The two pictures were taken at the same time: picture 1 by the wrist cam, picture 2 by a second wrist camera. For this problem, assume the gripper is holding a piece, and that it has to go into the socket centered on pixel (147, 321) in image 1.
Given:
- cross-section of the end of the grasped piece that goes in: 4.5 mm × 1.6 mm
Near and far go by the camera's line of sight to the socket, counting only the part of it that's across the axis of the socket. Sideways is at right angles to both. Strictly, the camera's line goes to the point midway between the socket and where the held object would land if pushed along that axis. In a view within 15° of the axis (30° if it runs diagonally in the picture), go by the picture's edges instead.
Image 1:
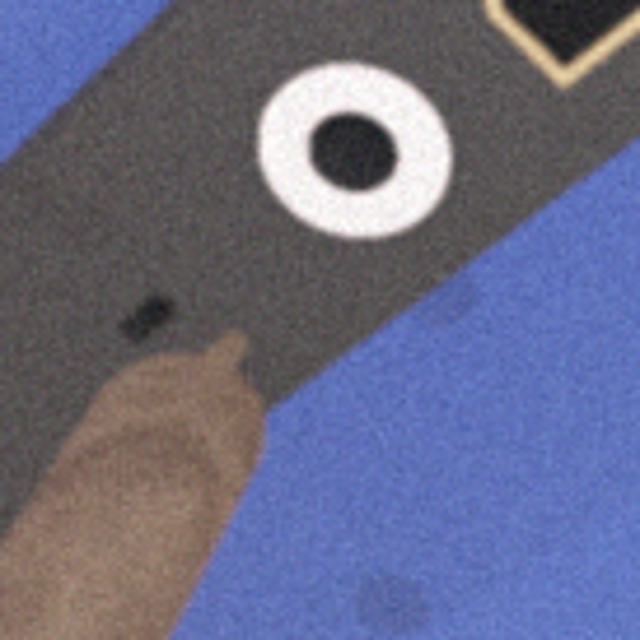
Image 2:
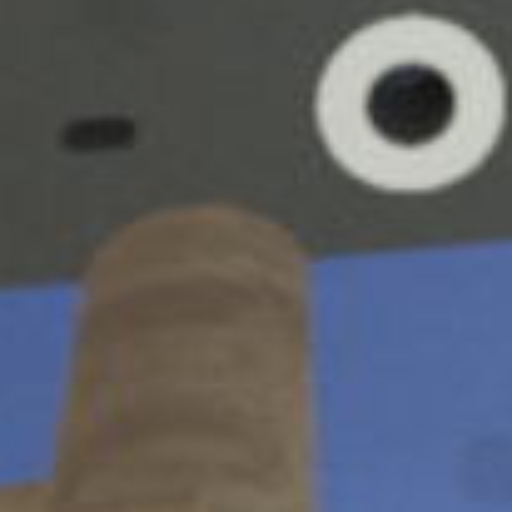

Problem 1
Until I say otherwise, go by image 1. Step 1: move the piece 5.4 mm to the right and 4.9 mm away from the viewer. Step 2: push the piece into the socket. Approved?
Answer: Not yet. That move goes the wrong way. Swing the piece's back end 2° toward the viewer, pivoting on its tip. Roll it 4° clockwise, as seen from its back end. Move the piece 5.4 mm to the left and 4.9 mm away from the viewer. Then guide it straight in.
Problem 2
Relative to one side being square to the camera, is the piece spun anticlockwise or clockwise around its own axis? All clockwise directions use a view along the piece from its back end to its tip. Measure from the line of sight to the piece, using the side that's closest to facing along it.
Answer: clockwise
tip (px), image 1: [222, 352]
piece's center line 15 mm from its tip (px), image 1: [148, 480]
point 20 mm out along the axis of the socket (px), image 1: [50, 475]
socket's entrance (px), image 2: [99, 135]
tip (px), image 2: [201, 215]
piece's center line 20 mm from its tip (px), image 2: [190, 369]
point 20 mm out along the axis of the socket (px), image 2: [87, 270]
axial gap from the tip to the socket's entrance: 5.8 mm
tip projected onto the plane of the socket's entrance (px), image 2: [200, 178]
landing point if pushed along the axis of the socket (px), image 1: [245, 310]
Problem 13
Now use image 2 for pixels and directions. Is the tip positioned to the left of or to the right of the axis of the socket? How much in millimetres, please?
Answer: 6.8 mm right
